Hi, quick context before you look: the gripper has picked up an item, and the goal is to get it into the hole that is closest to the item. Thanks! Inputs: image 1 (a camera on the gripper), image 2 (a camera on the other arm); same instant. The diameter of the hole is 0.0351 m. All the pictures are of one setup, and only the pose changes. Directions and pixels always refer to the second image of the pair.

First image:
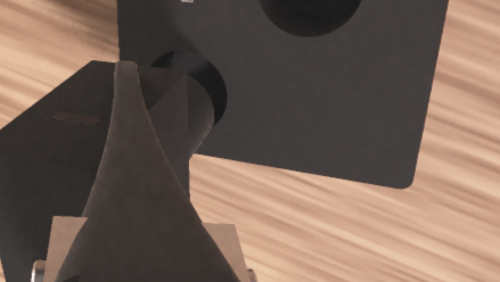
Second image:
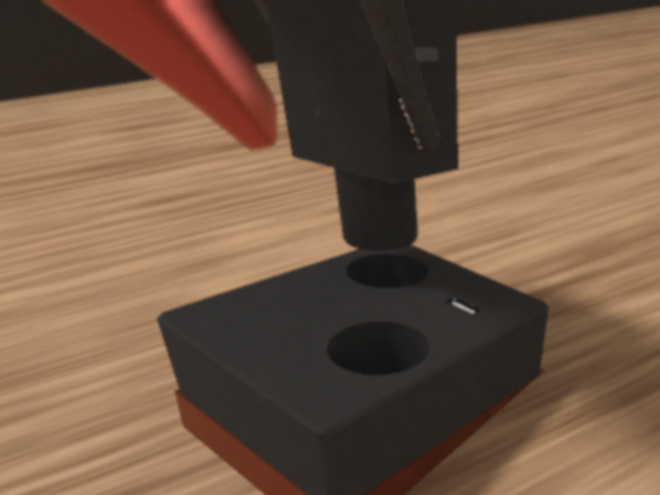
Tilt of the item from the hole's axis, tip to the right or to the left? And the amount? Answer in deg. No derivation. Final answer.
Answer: right, 2°

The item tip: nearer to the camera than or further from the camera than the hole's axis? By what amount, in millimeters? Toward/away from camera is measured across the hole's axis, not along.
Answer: nearer, 1.5 mm
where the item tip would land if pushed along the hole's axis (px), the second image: [382, 271]
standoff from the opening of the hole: 14.7 mm

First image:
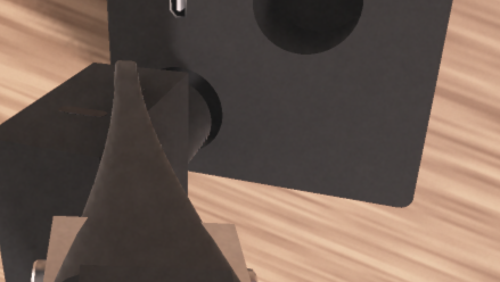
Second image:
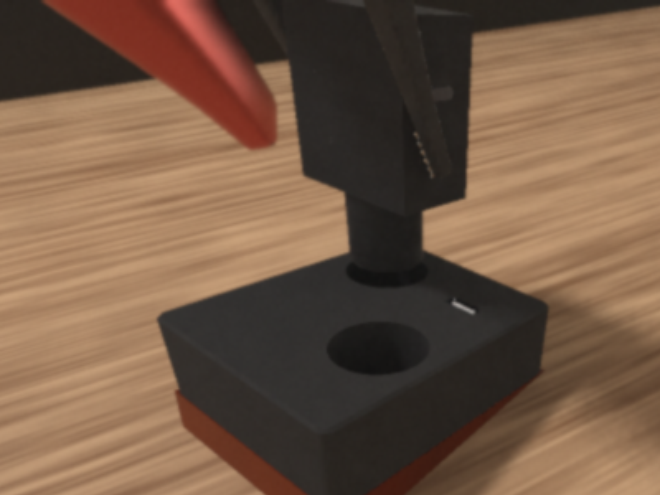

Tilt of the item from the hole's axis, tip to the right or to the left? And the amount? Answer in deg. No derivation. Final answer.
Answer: 0°

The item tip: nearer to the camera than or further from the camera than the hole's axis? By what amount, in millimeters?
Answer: 0.0 mm
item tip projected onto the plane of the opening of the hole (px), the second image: [387, 270]
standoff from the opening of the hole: 5.6 mm

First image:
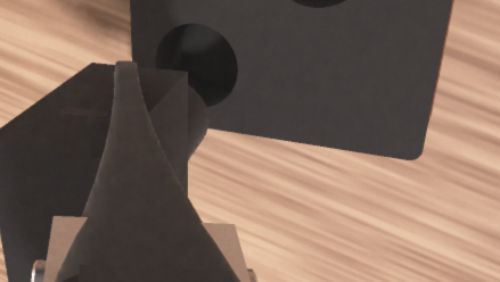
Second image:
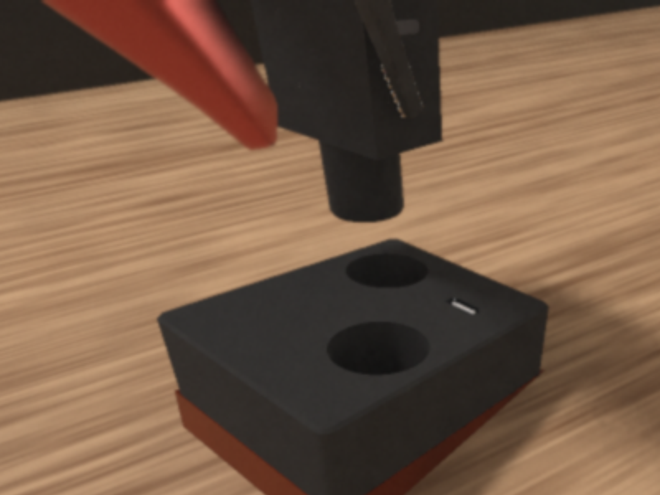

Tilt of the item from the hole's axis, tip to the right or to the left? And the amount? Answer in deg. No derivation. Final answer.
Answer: right, 3°

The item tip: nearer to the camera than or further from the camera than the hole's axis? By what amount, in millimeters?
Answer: further, 9.6 mm
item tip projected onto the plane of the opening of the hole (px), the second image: [370, 260]
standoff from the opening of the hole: 23.0 mm

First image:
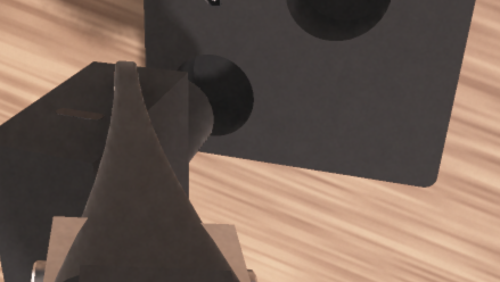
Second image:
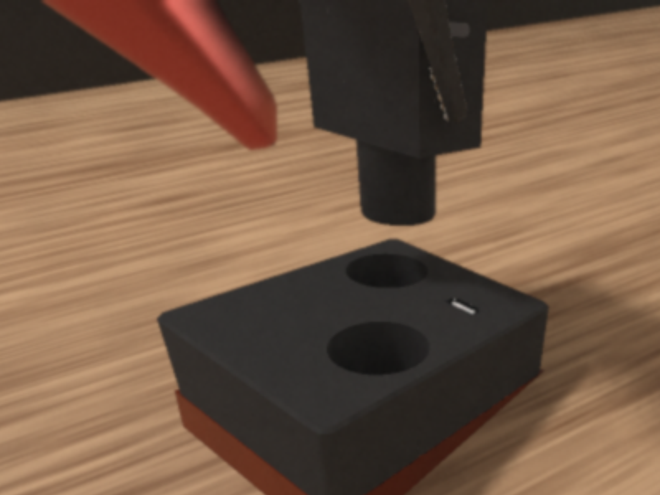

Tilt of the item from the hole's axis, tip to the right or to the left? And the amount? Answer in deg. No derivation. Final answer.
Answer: 0°

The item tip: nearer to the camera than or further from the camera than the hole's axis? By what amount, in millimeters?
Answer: further, 3.3 mm
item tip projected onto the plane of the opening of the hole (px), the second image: [400, 266]
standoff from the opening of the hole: 23.3 mm

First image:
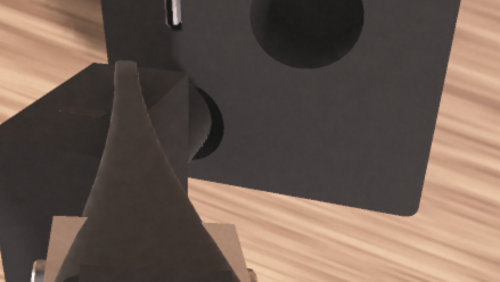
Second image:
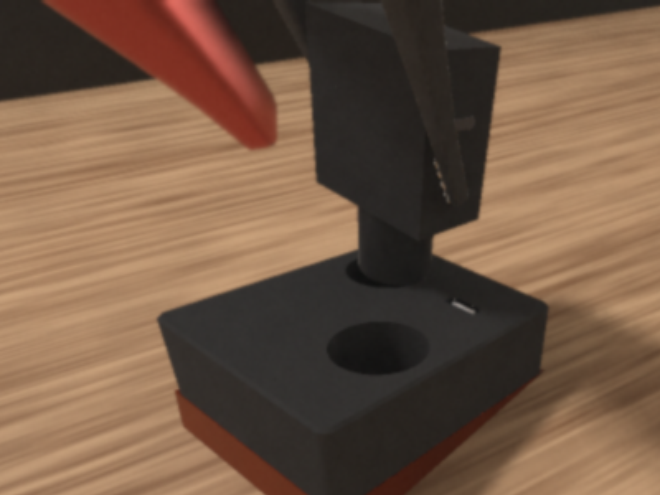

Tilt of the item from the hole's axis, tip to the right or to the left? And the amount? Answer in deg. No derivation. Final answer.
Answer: left, 3°

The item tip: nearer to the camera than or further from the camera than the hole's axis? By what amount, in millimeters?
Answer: nearer, 1.0 mm
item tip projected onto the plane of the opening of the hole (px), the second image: [395, 271]
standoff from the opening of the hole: 1.7 mm
